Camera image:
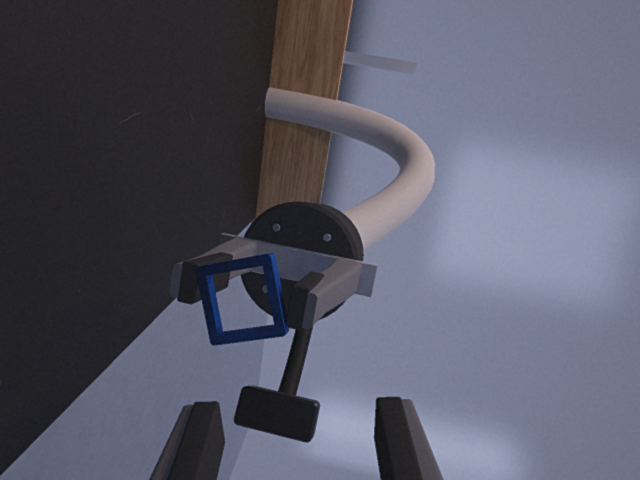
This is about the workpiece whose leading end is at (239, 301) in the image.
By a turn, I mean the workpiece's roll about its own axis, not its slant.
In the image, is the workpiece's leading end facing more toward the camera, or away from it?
Toward
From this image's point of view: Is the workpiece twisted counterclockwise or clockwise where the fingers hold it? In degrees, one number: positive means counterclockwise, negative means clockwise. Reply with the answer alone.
21
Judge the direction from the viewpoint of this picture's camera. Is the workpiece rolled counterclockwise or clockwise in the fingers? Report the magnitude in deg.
Counterclockwise, 21°
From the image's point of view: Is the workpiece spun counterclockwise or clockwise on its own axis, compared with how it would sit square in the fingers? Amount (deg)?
Counterclockwise, 21°
